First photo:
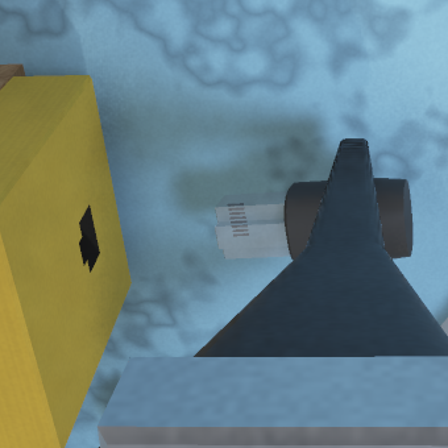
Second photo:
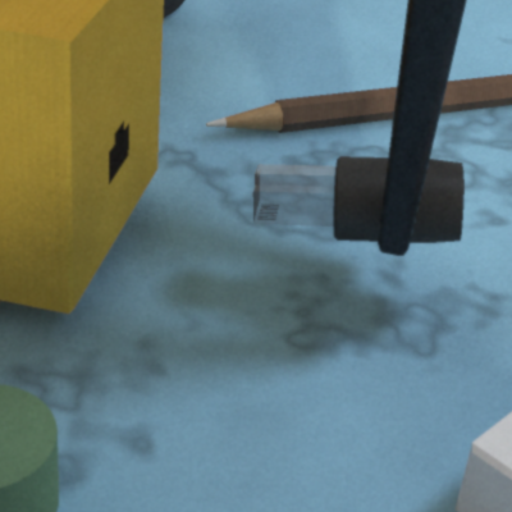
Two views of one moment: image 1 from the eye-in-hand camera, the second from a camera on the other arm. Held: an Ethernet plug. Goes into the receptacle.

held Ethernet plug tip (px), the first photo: [223, 226]
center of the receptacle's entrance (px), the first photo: [89, 238]
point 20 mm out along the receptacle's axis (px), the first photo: [186, 237]
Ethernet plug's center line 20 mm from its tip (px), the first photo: [317, 222]
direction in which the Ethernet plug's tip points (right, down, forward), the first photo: [-0.98, 0.06, 0.20]
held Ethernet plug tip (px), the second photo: [256, 195]
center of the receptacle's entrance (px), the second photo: [119, 153]
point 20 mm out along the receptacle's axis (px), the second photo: [220, 172]
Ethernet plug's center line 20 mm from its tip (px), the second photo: [362, 198]
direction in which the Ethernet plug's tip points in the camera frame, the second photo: [-1.00, -0.03, 0.08]
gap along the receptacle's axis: 27.2 mm
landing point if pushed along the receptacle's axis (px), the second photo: [119, 170]
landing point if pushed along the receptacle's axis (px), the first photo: [94, 228]

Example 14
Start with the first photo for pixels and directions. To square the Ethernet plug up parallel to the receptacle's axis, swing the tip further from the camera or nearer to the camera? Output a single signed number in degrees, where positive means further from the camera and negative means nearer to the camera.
-9

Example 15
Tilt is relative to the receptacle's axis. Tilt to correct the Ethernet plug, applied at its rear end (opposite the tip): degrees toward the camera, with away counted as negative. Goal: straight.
-9°

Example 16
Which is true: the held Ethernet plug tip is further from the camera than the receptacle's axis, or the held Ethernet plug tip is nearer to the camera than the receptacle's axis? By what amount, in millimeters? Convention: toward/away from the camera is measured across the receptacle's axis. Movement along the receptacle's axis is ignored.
further, 3.0 mm

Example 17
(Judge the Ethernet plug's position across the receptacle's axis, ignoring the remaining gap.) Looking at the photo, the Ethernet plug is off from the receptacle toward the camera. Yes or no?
No

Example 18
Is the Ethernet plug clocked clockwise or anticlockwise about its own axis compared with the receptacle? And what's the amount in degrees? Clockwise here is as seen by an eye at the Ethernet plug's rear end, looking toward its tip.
clockwise, 9°

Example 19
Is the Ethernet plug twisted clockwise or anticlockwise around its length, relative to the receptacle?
clockwise

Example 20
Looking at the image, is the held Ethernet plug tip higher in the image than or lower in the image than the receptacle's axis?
higher

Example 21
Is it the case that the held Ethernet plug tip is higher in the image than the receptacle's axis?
yes

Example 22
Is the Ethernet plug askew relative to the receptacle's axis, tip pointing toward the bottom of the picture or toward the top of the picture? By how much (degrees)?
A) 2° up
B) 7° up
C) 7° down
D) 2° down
D
